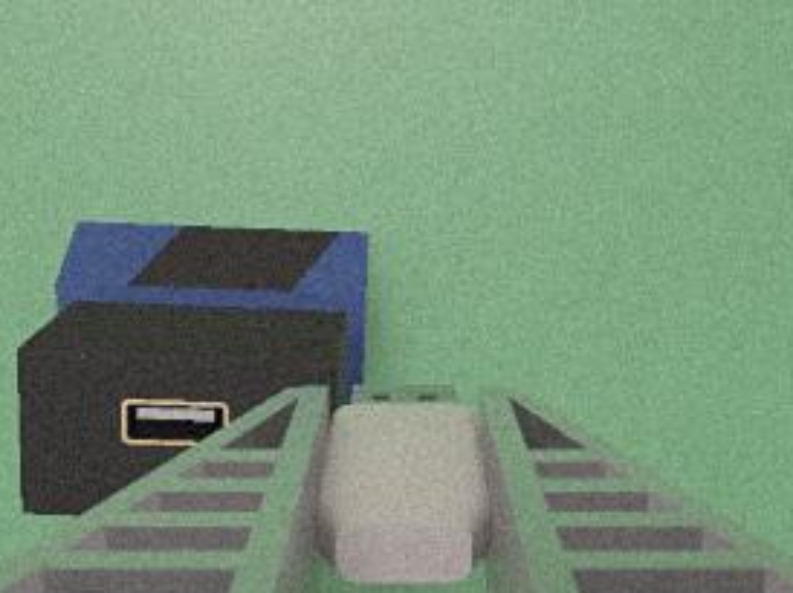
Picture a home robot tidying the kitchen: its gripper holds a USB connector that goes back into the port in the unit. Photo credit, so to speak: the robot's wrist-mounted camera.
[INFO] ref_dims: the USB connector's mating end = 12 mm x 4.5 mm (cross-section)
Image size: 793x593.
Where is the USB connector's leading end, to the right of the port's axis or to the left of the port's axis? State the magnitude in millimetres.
Right, 25.7 mm

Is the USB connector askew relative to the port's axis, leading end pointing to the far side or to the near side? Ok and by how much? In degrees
0 degrees

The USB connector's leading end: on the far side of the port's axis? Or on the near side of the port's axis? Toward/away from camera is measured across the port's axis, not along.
Near side
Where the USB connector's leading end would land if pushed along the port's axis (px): (403, 380)
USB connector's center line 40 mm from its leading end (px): (404, 530)
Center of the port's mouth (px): (175, 423)
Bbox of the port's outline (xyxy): [126, 403, 224, 442]
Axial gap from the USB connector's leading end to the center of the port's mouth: 10.0 mm
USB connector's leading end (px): (403, 402)
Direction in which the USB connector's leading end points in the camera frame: [0.00, -0.23, 0.97]
